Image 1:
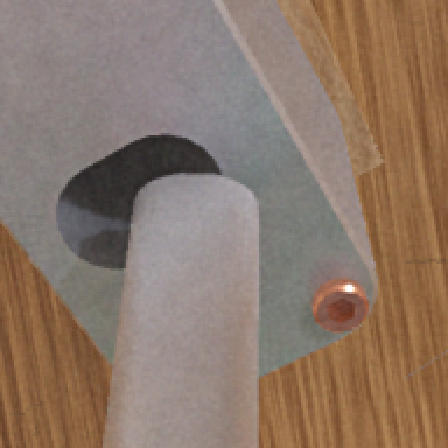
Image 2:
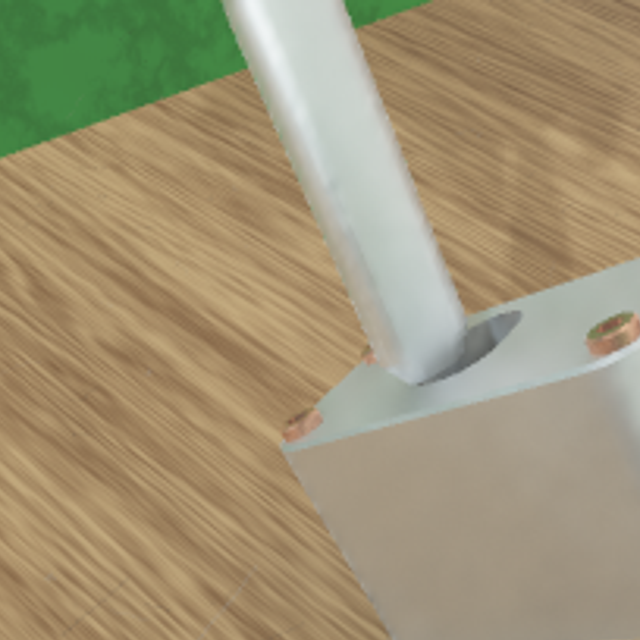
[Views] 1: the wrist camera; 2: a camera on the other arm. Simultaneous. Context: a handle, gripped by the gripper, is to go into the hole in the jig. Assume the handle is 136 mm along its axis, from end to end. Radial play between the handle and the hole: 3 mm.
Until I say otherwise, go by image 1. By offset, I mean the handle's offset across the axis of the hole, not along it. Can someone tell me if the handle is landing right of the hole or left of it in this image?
It's landing right of it.
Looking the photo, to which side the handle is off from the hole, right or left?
Right
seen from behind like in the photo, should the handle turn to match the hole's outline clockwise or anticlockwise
anticlockwise
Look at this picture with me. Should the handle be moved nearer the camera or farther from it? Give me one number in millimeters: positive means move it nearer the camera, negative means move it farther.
-1 mm
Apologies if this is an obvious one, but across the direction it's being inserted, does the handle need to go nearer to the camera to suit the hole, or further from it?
further
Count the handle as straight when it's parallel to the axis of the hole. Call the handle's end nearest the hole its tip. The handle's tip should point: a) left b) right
a
